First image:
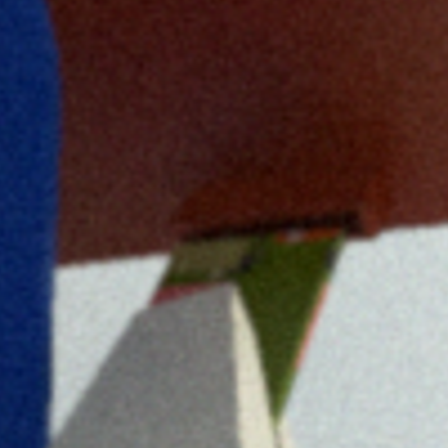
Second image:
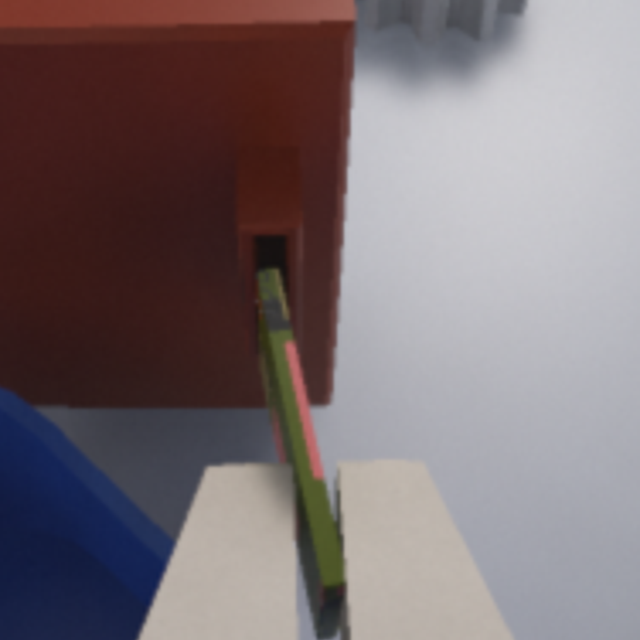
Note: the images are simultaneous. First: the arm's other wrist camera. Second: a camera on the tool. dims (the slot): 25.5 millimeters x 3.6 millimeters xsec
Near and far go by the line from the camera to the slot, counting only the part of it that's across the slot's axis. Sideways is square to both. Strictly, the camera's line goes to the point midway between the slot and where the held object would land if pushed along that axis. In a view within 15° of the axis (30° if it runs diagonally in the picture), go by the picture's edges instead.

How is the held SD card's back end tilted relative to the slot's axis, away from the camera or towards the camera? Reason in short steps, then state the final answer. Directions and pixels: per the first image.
If it were straight, the held SD card would be seen about 40° from end-on
It's seen about 48° from end-on
Its back end leans 48 - 40 = 8° away from the camera, so its leading end points towards the camera
Answer: away
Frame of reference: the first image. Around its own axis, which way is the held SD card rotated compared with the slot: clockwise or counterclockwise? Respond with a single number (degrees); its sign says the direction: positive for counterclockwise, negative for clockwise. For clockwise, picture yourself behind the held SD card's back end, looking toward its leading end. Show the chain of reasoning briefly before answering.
Across its leading end, its midline runs from [179, 250] to [343, 234]
Matched to the slot, that would run from [179, 250] to [343, 234]
So it's rolled about 0°
Answer: 0
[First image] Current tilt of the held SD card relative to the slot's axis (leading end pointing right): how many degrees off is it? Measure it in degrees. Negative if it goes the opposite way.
-6
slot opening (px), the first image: [269, 232]
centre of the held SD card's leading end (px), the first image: [258, 242]
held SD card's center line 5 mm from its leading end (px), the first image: [247, 269]
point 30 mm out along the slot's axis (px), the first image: [184, 374]
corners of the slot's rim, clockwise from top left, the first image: [180, 230], [355, 210], [363, 234], [189, 253]
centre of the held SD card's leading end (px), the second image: [268, 325]
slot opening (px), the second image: [271, 299]
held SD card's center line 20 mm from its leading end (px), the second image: [306, 500]
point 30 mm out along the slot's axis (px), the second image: [276, 570]
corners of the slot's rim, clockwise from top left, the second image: [251, 234], [288, 234], [289, 352], [257, 353]
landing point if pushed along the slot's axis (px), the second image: [268, 300]
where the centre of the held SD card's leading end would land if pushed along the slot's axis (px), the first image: [266, 229]
